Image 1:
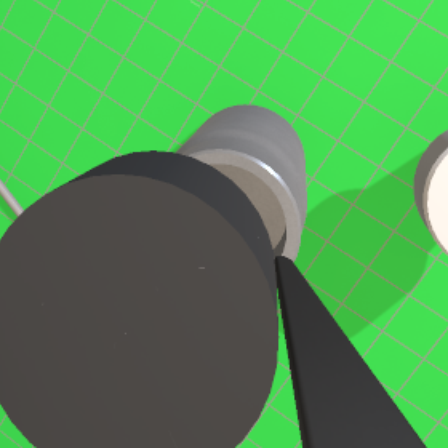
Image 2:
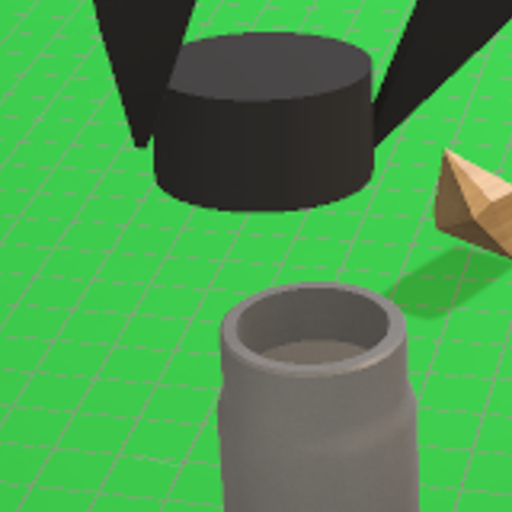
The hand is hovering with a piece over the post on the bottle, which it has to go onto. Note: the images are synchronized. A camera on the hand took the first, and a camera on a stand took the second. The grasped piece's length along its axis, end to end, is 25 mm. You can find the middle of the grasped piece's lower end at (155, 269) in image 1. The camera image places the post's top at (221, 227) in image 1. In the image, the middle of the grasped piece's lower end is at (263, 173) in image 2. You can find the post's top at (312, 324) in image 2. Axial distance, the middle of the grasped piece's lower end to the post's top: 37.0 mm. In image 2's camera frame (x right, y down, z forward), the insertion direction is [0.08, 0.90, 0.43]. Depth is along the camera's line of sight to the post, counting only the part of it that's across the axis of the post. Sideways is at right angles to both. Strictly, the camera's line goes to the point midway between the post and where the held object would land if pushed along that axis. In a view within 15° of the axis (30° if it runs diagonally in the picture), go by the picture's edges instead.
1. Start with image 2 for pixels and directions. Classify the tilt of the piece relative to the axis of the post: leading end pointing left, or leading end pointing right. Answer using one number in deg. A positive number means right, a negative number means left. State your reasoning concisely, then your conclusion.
Leading end at (263, 173)
20 mm back along its center line: (261, 86)
If it were straight, that would be at (258, 89)
The difference has a component of 2.8 px right
At about 4.68 px/mm, that's 2.8 / 4.68 = 0.6 mm
Its tail end leans asin(0.6 / 20) = 2° that way, so its leading end points left
Answer: -2

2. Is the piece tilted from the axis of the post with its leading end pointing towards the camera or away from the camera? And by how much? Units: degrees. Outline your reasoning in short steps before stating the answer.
If it were straight, the piece would be seen about 64° from end-on
It's seen about 69° from end-on
Its tail end leans 69 - 64 = 5° away from the camera, so its leading end points towards the camera
Answer: 5° towards

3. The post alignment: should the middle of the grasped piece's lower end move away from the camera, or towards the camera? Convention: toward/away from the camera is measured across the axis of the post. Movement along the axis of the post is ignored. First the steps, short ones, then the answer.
Image 2: leading end at (263, 173), post at (312, 324)
Image 1: leading end at (155, 269), post at (221, 227)
Let g be the gap along the axis, d the offset away from image 2's camera, and s the offset to the right in image 2
s ≈ -8.9 mm
In image 2 it looks 33.3 mm out along the axis: 0.87 g + 0.5 d = 33.3
In image 1 it looks 12.6 mm out along the axis: 0.39 g - 0.92 d - 0.06 s = 12.6
Solving: g = 36.8 mm, d = 2.5 mm
Answer: towards

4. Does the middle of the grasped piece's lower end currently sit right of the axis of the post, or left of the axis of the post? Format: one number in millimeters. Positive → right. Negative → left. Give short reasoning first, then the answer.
Leading end at (263, 173), post at (312, 324)
Gap along the axis ≈ 37.0 mm
Pushed straight on, it lands at (272, 321)
Its miss has a component of 39.8 px left
Scale that way ≈ 4.48 px/mm
Offset = 39.8 / 4.48 = 8.9 mm
Answer: -8.9
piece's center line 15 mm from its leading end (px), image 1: (137, 301)
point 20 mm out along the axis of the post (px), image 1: (208, 259)
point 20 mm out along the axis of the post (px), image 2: (308, 245)
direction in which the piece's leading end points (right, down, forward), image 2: [0.05, 0.94, 0.34]
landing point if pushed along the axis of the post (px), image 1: (192, 207)

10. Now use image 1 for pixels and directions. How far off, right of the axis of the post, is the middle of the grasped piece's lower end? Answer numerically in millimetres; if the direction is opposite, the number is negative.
-9.2

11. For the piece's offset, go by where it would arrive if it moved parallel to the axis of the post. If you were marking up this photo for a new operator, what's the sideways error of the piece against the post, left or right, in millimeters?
Left, 9.2 mm
